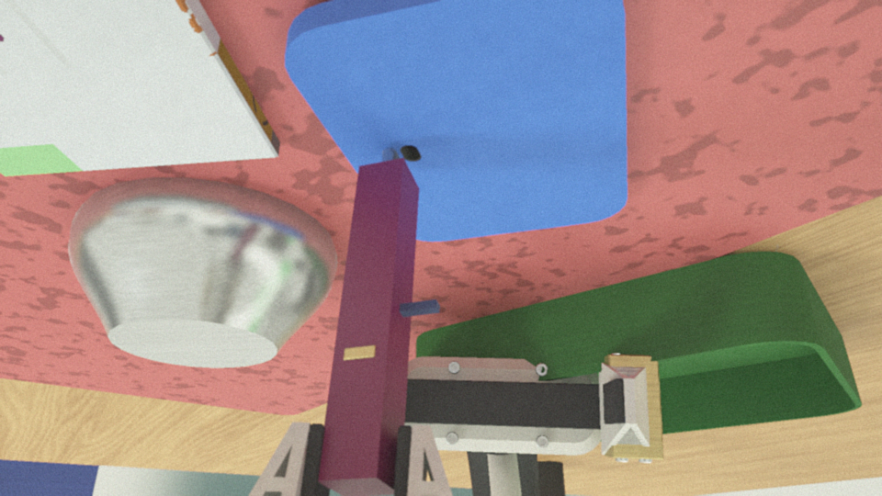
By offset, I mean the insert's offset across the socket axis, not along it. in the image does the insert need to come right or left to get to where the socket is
right
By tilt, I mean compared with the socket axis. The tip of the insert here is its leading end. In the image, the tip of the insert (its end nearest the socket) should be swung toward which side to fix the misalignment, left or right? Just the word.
left
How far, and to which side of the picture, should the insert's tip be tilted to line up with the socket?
3° to the left
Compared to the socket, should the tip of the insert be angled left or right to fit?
Left.
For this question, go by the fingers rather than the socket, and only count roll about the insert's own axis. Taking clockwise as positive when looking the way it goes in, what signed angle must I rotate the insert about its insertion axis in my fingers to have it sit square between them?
16°
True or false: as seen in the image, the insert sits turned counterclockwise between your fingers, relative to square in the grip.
True
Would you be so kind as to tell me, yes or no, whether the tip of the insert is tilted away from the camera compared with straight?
Yes
